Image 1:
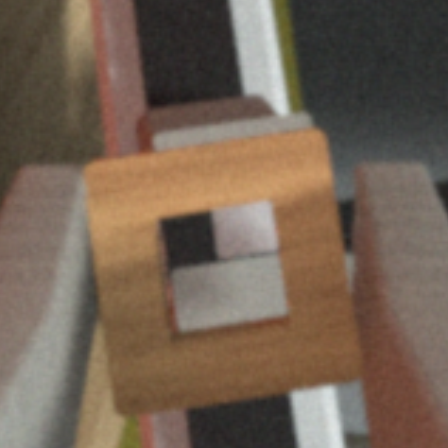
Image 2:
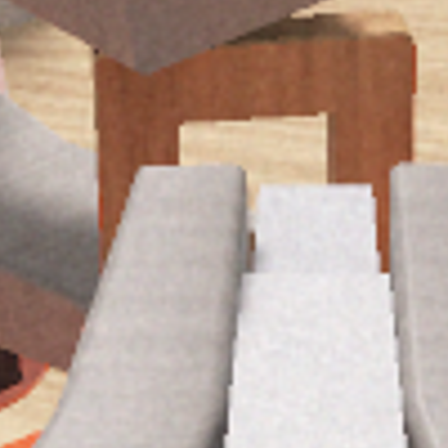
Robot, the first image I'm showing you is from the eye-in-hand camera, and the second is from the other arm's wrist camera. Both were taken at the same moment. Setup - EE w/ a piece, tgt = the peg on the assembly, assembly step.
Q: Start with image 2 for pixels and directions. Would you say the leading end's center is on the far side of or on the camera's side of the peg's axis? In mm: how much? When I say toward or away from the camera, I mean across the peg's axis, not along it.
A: 2.2 mm to the far side
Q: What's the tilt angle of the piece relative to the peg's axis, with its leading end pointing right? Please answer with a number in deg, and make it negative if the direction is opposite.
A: 8
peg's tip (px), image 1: [246, 218]
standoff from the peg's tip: 14.3 mm
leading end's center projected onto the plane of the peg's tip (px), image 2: [252, 266]
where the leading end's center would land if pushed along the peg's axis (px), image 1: [236, 261]
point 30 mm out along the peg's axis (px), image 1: [214, 214]
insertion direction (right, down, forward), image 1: [0.12, 0.26, 0.96]
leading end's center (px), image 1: [221, 263]
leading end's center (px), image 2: [258, 190]
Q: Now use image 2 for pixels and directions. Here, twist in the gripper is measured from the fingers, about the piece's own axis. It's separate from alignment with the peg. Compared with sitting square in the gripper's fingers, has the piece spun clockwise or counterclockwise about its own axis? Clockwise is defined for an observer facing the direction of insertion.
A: counterclockwise
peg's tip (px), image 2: [316, 239]
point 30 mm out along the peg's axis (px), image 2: [316, 101]
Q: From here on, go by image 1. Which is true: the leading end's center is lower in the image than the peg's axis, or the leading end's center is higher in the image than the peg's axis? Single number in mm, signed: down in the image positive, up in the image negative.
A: 4.8
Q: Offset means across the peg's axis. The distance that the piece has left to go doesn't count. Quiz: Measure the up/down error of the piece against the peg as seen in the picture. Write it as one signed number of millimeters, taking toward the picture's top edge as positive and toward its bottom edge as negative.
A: -4.8 mm
